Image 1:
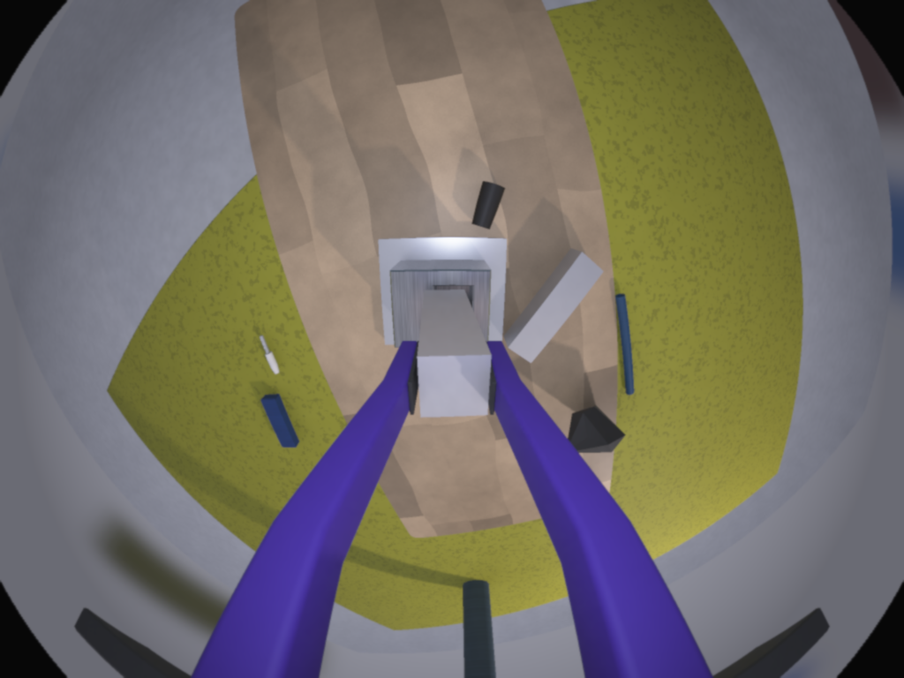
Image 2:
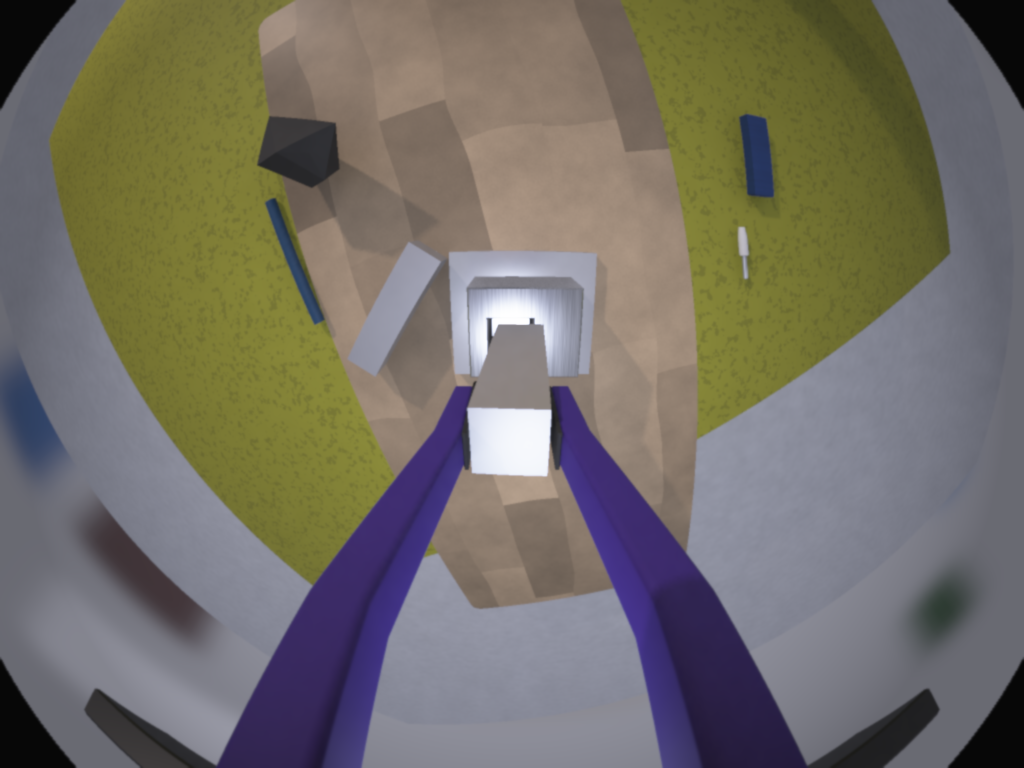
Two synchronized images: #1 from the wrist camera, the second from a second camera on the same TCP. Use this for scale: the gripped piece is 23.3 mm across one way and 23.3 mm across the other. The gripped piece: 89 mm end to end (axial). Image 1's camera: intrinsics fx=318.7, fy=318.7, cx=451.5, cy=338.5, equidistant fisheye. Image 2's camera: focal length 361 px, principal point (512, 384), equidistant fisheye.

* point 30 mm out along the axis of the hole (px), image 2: (510, 360)

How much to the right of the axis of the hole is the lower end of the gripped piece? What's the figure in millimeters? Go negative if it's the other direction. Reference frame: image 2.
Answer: 5.2

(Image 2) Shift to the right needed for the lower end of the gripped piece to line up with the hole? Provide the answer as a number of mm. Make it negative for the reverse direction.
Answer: -5.2
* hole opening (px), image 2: (510, 340)
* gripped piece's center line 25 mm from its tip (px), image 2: (518, 363)
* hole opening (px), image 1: (453, 305)
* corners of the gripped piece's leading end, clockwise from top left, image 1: (424, 290), (464, 289), (463, 327), (425, 328)
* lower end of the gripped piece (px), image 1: (444, 309)
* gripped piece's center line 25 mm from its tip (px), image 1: (446, 323)
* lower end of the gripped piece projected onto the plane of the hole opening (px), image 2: (520, 340)
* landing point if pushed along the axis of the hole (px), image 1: (444, 305)
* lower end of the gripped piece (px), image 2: (520, 345)
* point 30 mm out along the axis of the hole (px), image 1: (453, 321)
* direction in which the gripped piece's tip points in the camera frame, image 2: [0.06, -0.42, 0.91]

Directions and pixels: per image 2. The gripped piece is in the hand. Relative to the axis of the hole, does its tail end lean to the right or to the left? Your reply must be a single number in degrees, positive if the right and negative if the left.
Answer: -3
